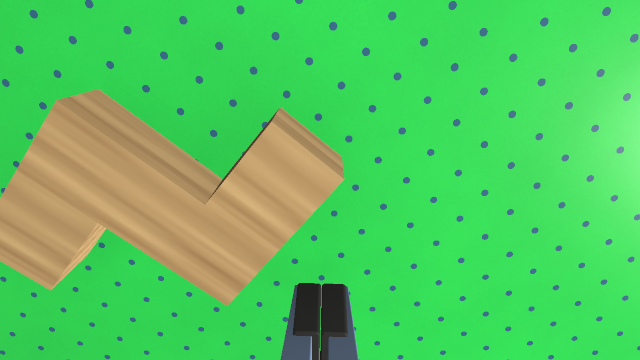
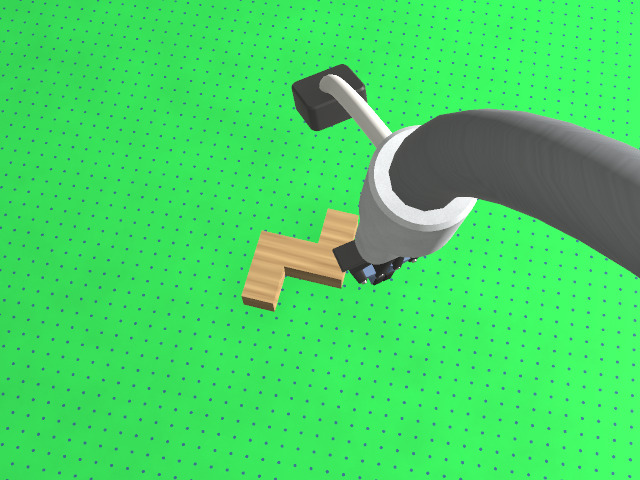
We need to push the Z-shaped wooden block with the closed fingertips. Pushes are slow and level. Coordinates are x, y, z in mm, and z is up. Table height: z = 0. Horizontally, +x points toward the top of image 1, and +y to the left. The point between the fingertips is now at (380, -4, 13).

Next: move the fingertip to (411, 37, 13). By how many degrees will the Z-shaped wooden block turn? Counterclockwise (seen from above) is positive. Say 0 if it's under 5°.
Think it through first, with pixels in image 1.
The push goes from (321, 301) to (202, 227).
In image 1, it goes mostly left.
The center of mass is at (164, 199). Projected to the push's height, it's at (161, 202).
The push's line passes through the center of mass.
Pushing left, through the center of mass, slides it with almost no turn.
Answer: 0

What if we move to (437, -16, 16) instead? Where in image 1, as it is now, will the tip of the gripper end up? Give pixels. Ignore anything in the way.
(359, 158)

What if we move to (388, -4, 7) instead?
(321, 273)

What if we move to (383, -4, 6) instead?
(321, 281)
